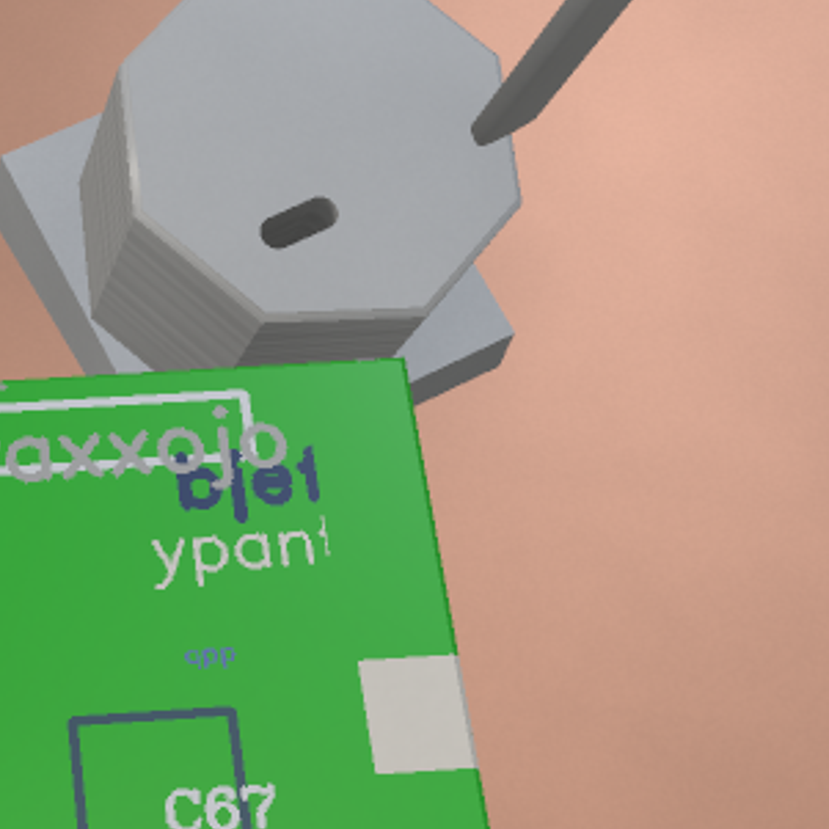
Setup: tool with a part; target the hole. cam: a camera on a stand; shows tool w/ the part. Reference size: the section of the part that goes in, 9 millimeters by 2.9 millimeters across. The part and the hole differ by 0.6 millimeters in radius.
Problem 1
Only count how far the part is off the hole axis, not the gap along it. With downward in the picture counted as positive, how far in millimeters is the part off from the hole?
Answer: -11.3 mm
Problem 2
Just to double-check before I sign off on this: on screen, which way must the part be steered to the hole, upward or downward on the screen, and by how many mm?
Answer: Downward, 11.3 mm
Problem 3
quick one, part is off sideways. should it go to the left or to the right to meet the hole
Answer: to the left
